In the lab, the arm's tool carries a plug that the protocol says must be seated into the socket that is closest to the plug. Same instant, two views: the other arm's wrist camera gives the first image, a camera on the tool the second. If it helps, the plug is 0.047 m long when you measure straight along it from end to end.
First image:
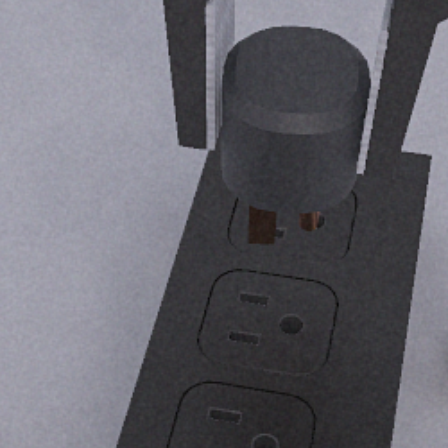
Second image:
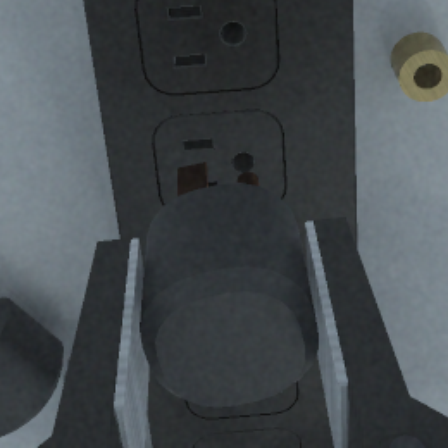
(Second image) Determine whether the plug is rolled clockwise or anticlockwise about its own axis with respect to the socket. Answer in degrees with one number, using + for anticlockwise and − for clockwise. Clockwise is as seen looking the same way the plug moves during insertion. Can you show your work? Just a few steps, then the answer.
Across its leading end, its midline runs from (185, 192) to (257, 176)
Matched to the socket, that would run from (185, 188) to (258, 181)
So it's rolled about 8° anticlockwise
=> +8

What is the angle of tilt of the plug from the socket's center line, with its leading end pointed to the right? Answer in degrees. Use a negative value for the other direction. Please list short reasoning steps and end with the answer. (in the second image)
Leading end at (221, 184)
30 mm back along its center line: (227, 281)
If it were straight, that would be at (222, 277)
The difference has a component of 5.2 px to the right
At about 5.32 px/mm, that's 5.2 / 5.32 = 1.0 mm
Its rear end leans asin(1.0 / 30) = 2° that way, so its leading end points to the left
=> -2

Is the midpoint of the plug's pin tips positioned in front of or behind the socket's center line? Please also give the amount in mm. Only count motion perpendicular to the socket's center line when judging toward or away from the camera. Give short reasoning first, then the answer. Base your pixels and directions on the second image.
The second image: leading end at (221, 184), socket at (220, 165)
The first image: leading end at (283, 223), socket at (268, 320)
Let g be the gap along the axis, d the offset away from the second image's camera, and s the offset to the right in the second image
s ≈ 0.3 mm
In the second image it looks 4.3 mm out along the axis: 0.55 g + 0.84 d = 4.3
In the first image it looks 23.3 mm out along the axis: 0.61 g - 0.77 d - 0.18 s = 23.3
Solving: g = 24.5 mm, d = -10.9 mm
=> 10.9 mm in front
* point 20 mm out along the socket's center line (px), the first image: (270, 269)
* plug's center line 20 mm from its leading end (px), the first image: (288, 163)
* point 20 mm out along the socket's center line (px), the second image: (220, 213)
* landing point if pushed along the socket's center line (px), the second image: (221, 127)
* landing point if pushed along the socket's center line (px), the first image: (280, 288)

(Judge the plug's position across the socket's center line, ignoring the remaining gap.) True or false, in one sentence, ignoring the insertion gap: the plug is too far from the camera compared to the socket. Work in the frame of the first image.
True, it is too far from the camera.

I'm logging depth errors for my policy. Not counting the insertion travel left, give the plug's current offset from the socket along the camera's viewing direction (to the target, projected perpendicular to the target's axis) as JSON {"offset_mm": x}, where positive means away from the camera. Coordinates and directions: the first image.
{"offset_mm": 10.6}
